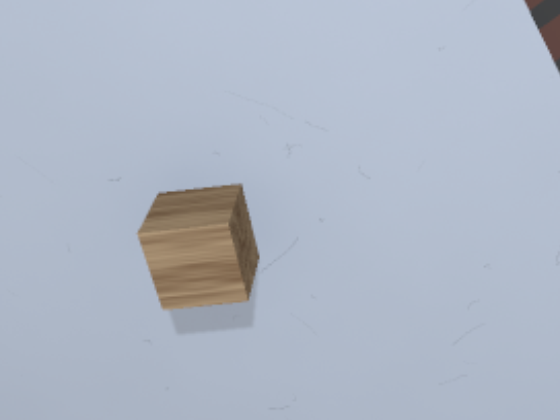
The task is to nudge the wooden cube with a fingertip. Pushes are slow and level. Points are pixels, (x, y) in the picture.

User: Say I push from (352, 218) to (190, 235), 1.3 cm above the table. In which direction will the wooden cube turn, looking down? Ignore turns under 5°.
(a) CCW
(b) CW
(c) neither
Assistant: a
